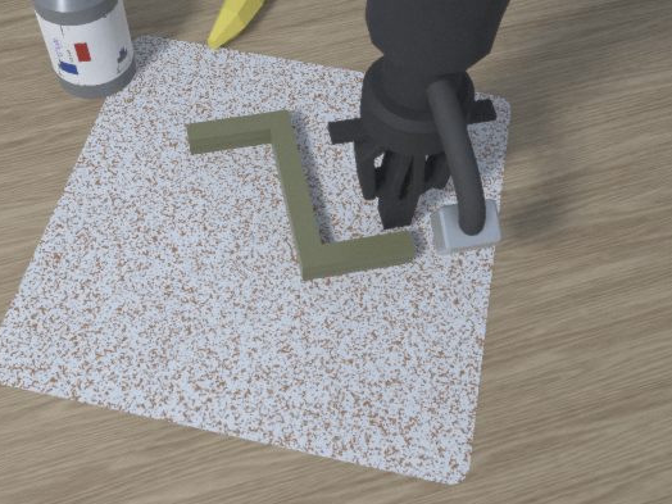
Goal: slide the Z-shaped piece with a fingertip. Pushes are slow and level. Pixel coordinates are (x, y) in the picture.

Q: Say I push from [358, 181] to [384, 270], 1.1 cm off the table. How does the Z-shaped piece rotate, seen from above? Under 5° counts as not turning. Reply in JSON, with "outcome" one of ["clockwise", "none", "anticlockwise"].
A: {"outcome": "clockwise"}
